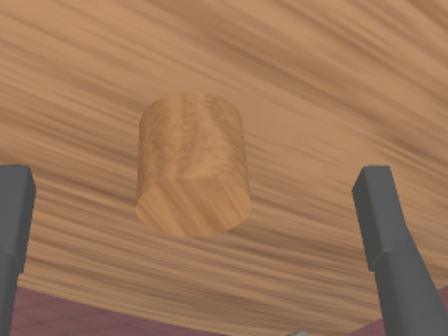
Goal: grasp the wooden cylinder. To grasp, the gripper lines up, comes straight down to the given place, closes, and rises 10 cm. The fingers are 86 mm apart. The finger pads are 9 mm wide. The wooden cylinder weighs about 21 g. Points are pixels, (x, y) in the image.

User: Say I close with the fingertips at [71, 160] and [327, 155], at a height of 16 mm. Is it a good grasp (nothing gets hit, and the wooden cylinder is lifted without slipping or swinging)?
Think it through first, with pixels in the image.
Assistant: Way in: clear.
The fingers overlap it by 18 mm from their tips.
Width at the pads: 36 mm
Once gripped, the pads press on it head-on.
Weight: about 21 g
Center of mass: [192, 166], 2 mm horizontally from the middle of where it's gripped
The pads can hold that.
Answer: Yes
